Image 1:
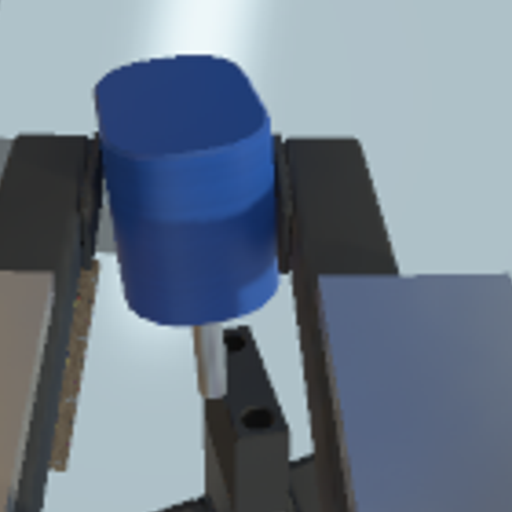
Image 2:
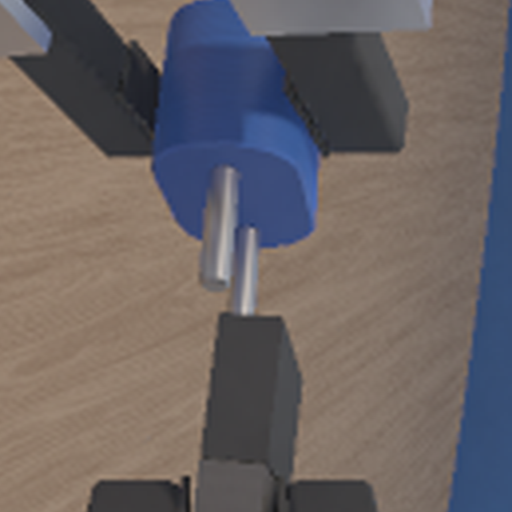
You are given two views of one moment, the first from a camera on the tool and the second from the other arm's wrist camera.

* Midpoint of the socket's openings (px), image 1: (243, 378)
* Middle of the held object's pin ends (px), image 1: (202, 353)
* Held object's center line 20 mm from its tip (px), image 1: (192, 248)
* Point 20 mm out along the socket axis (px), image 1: (244, 277)
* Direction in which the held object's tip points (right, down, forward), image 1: [0.10, 0.91, 0.40]
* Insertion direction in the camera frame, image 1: [0.04, 0.90, 0.42]
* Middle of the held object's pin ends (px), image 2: (227, 313)
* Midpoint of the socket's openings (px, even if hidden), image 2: (264, 346)
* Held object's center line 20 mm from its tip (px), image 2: (237, 189)
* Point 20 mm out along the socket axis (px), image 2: (280, 215)
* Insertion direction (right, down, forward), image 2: [-0.12, 0.97, -0.22]
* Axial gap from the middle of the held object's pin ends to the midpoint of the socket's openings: 5.0 mm
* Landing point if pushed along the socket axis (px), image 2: (222, 347)
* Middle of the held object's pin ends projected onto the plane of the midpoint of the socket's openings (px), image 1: (203, 377)

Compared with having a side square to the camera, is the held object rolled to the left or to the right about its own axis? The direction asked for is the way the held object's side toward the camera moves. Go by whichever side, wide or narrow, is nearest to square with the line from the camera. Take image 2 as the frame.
Left

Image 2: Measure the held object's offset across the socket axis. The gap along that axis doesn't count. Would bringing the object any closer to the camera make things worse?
No

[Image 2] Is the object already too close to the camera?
No

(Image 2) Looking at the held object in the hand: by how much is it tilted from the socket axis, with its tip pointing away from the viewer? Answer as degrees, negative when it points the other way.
-3

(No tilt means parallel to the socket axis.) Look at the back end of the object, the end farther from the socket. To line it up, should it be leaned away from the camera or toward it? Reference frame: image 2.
Toward it

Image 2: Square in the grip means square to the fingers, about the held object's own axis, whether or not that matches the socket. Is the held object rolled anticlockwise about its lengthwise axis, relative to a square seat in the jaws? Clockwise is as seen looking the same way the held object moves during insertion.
Yes

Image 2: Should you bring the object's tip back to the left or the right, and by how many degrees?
The left, 3°

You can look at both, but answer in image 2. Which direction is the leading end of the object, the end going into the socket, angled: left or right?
right

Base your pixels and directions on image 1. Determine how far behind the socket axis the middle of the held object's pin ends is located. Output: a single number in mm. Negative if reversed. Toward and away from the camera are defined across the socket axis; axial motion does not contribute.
0.3
